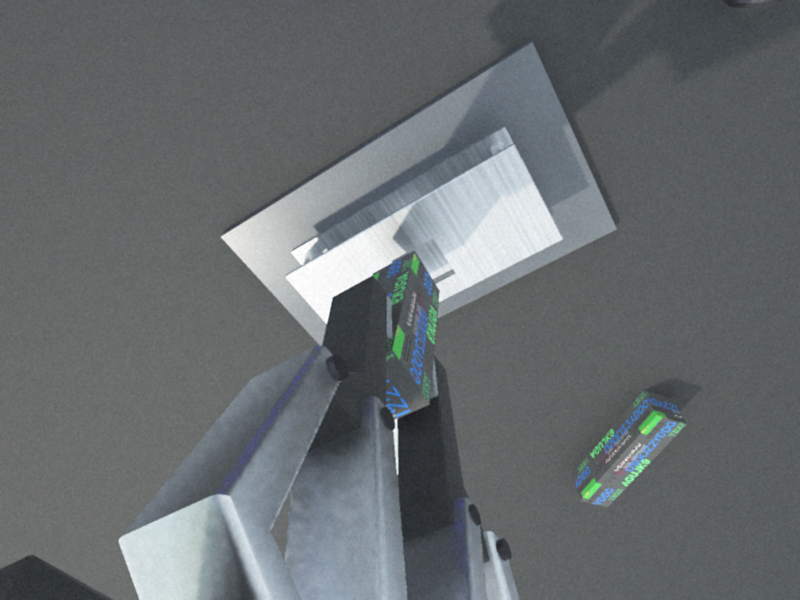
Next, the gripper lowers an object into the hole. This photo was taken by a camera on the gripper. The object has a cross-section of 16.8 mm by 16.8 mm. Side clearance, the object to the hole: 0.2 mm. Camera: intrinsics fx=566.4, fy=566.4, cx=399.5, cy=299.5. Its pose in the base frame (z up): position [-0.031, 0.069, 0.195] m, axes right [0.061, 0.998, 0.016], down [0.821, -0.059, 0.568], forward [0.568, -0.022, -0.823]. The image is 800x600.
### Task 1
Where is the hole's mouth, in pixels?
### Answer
(423, 267)

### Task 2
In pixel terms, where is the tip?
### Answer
(406, 281)

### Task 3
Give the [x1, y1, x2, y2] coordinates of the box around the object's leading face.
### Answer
[372, 250, 439, 311]

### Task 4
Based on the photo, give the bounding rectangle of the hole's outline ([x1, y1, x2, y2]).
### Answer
[391, 238, 455, 294]

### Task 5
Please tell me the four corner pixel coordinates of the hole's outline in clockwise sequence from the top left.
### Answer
(391, 261), (432, 238), (455, 273), (415, 294)

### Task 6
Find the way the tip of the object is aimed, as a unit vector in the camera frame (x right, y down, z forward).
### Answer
[0.10, -0.41, 0.90]

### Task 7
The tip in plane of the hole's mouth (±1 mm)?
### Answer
No

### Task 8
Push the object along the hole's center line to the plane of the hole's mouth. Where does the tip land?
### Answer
(405, 261)

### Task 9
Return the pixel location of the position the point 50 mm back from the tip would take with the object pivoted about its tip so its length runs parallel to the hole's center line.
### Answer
(410, 382)

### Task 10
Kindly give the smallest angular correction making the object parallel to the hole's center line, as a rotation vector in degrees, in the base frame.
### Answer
[-6, 10, 0]

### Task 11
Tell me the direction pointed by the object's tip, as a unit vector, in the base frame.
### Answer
[0.18, 0.10, -0.98]

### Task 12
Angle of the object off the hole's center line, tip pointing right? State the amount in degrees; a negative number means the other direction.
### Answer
6

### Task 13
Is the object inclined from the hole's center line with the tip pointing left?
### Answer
No

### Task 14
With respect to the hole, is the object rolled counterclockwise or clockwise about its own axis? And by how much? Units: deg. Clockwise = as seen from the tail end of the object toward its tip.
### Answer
0°

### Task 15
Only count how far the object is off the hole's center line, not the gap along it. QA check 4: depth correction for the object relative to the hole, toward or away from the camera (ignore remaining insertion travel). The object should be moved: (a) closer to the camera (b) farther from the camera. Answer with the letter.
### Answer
b

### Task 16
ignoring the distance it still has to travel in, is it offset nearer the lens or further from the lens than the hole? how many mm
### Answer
nearer the lens, 3 mm

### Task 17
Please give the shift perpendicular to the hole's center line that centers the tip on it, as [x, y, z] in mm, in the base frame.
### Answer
[2.7, 6.6, 0.0]

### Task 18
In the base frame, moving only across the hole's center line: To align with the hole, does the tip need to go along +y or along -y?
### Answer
+y

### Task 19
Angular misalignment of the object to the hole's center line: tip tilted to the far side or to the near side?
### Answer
Far side
